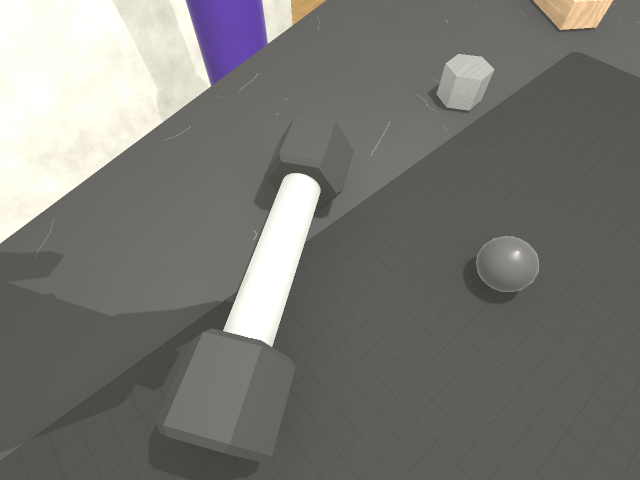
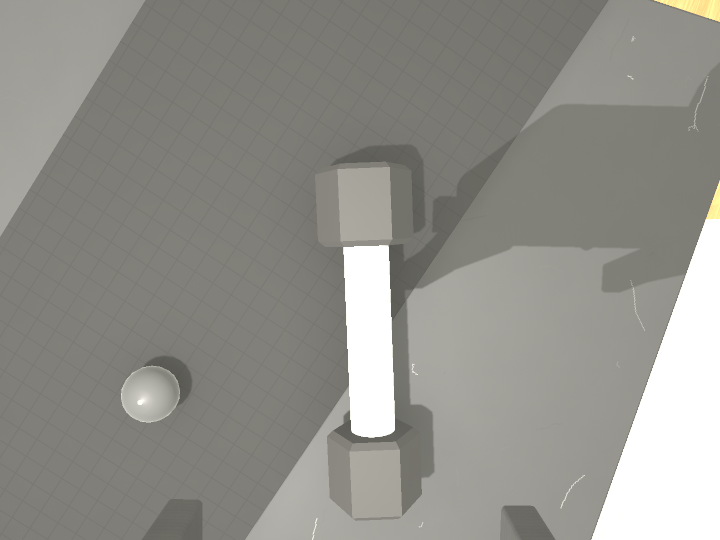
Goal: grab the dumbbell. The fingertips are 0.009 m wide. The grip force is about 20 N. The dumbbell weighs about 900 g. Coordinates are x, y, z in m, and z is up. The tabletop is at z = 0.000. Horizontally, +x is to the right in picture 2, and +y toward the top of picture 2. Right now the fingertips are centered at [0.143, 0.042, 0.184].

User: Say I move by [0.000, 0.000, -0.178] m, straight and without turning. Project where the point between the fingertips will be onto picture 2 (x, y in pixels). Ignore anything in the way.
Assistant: [355, 354]

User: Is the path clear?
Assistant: Yes.

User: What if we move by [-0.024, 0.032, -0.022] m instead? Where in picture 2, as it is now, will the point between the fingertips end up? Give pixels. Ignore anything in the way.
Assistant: [265, 371]

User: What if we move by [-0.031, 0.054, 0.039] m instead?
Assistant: [159, 337]

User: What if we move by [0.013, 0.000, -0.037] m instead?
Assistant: [394, 460]

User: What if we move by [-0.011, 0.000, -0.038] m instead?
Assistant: [316, 458]
